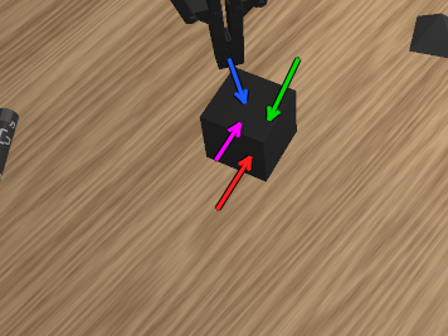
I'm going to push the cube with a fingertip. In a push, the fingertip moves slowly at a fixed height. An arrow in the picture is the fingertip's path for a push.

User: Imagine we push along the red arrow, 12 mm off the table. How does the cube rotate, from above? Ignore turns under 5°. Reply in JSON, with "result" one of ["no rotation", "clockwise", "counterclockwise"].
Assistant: {"result": "counterclockwise"}
